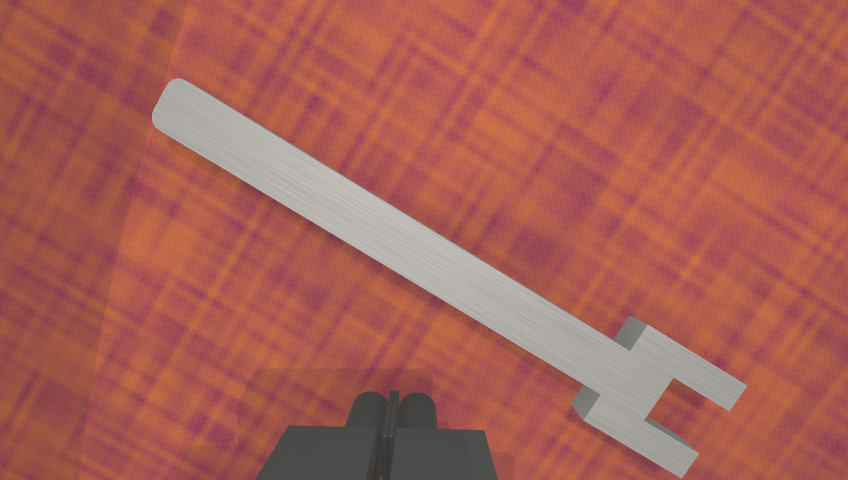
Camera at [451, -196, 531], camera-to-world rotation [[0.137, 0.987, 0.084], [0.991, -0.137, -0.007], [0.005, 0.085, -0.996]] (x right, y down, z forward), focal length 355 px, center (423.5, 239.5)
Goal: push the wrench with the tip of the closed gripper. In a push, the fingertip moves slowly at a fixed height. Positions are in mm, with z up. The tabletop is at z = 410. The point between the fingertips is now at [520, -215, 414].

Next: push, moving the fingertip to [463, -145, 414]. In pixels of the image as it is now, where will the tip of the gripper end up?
[581, 225]

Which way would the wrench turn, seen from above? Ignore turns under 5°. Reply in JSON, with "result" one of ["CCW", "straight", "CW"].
{"result": "CCW"}

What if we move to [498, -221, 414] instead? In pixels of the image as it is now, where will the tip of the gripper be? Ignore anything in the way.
[367, 356]
